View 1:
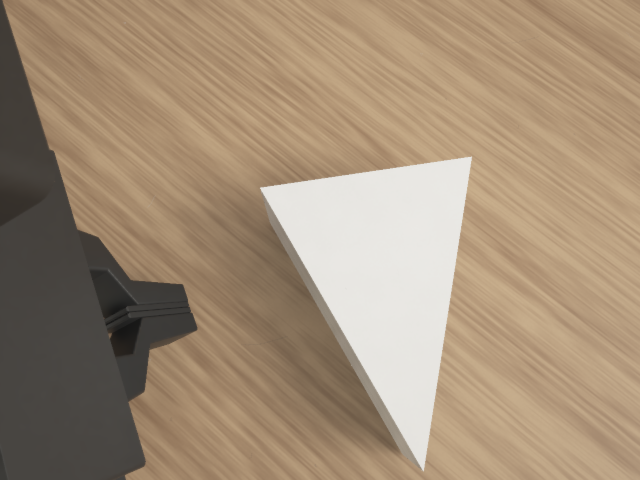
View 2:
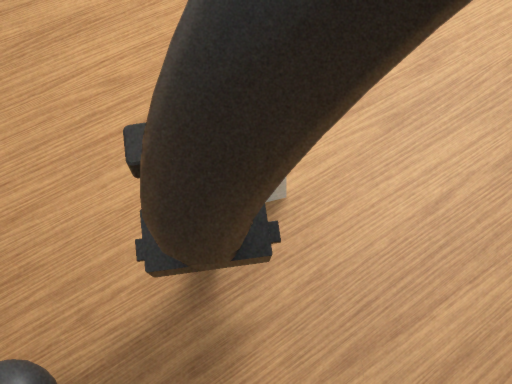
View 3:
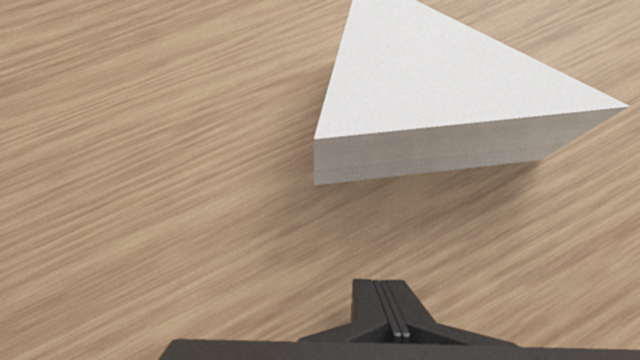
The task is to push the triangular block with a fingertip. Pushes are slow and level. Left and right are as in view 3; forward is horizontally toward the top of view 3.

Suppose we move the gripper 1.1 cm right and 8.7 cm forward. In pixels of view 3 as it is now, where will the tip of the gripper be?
(390, 80)

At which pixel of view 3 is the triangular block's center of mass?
(413, 102)

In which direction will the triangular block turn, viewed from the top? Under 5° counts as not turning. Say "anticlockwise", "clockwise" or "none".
clockwise

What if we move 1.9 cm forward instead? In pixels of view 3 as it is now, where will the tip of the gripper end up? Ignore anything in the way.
(374, 242)
